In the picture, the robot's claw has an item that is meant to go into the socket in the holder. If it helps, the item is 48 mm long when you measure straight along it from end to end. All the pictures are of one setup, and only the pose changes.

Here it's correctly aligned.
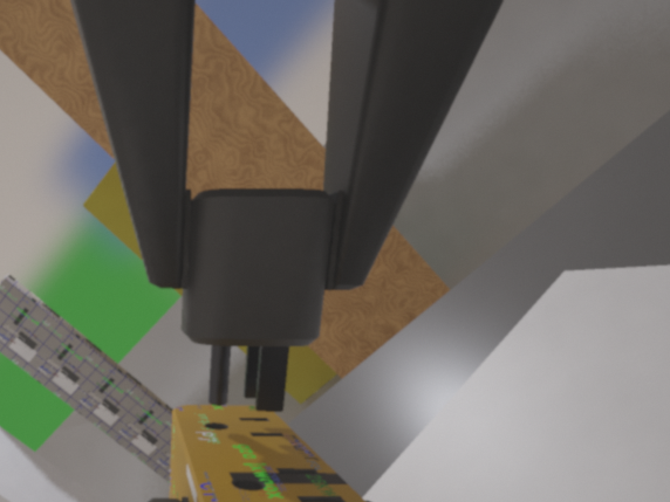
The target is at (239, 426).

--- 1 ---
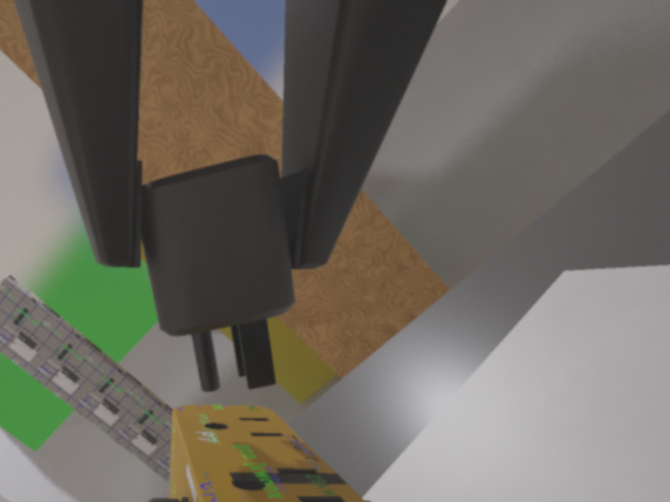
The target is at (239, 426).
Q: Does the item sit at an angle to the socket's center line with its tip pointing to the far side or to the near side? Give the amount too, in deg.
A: Far side, 3.8 degrees

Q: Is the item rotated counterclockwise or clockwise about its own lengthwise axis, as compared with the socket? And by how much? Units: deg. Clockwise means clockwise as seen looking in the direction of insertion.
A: Clockwise, 2.2 degrees

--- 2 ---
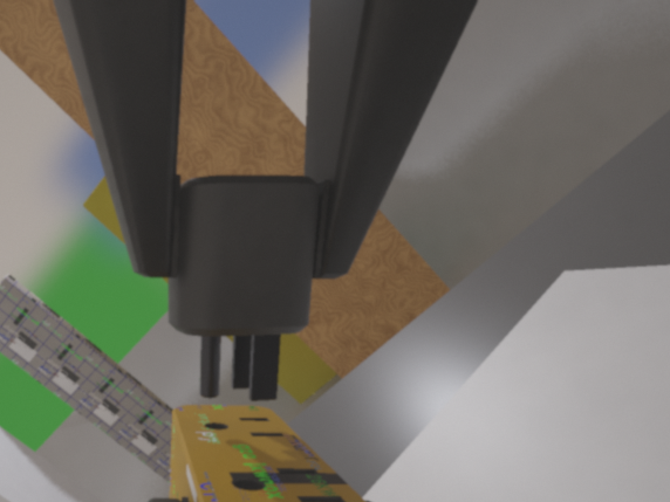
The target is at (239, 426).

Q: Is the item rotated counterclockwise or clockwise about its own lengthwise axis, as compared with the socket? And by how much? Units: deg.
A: Counterclockwise, 7.6 degrees

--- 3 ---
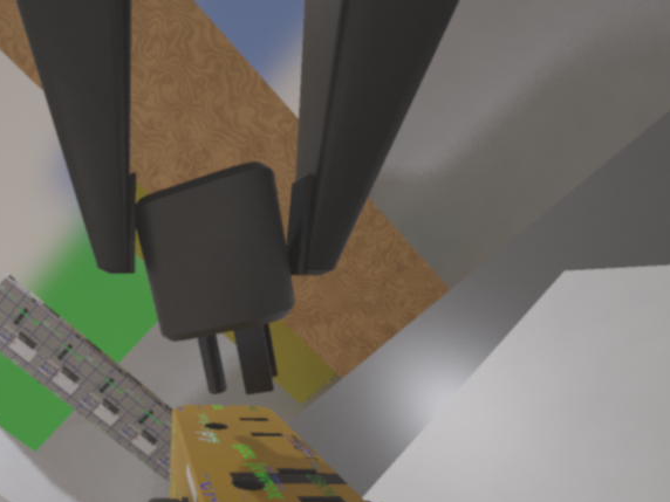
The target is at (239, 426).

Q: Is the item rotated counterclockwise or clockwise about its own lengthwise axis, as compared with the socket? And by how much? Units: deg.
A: Clockwise, 20.1 degrees

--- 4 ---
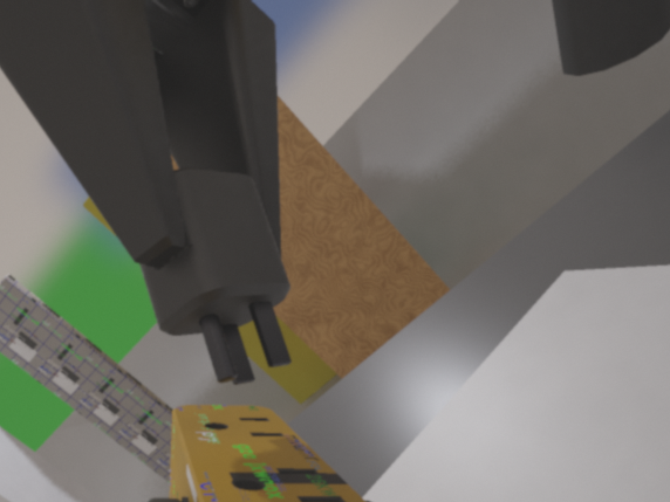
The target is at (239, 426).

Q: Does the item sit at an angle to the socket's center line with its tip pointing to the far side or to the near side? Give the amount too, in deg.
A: Near side, 20.7 degrees

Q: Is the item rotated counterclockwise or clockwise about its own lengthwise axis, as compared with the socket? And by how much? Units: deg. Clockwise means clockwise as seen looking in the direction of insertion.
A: Counterclockwise, 32.0 degrees

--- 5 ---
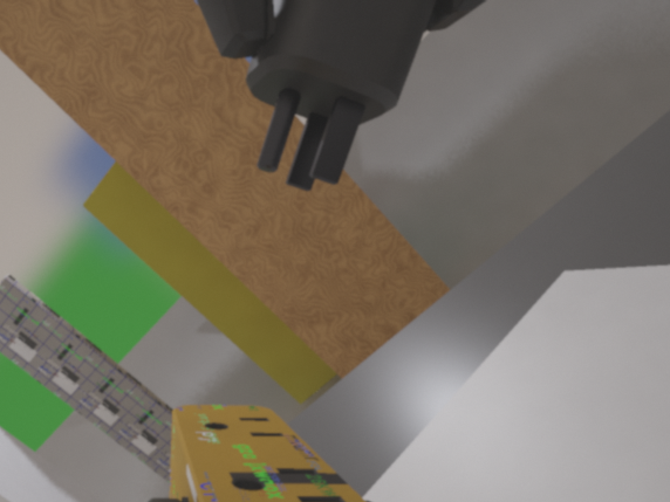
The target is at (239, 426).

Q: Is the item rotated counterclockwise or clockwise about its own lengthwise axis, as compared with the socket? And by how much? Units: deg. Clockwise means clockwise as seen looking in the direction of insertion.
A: Counterclockwise, 7.0 degrees

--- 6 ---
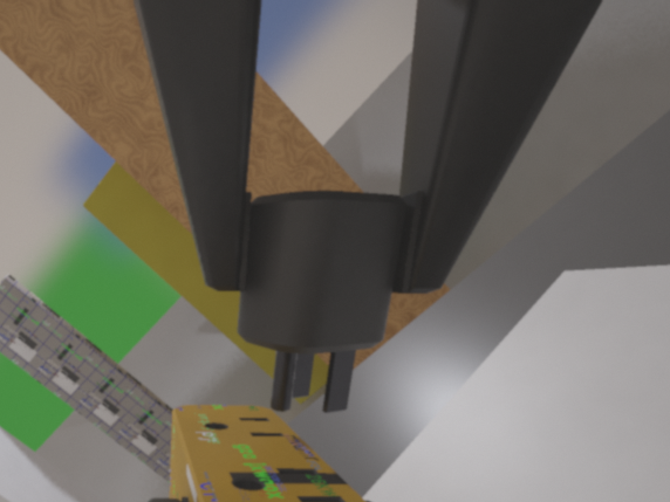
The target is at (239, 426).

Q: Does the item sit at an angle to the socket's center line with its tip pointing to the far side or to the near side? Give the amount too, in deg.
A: Far side, 2.7 degrees

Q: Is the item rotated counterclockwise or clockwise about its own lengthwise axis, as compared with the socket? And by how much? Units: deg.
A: Counterclockwise, 24.0 degrees

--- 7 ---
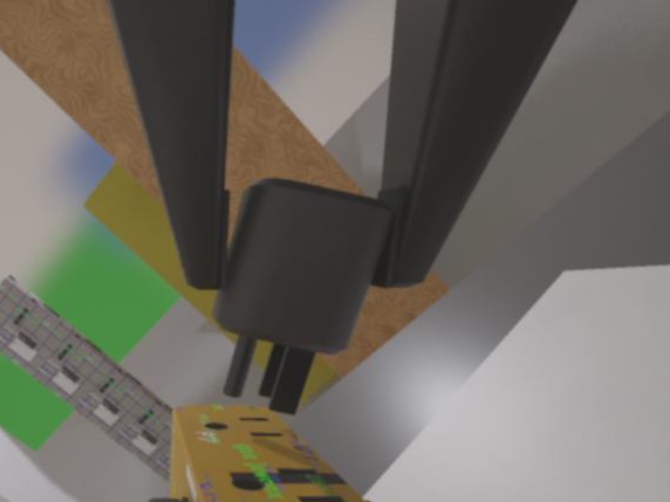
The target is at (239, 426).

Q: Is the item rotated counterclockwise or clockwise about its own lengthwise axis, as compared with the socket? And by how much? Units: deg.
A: Clockwise, 2.9 degrees
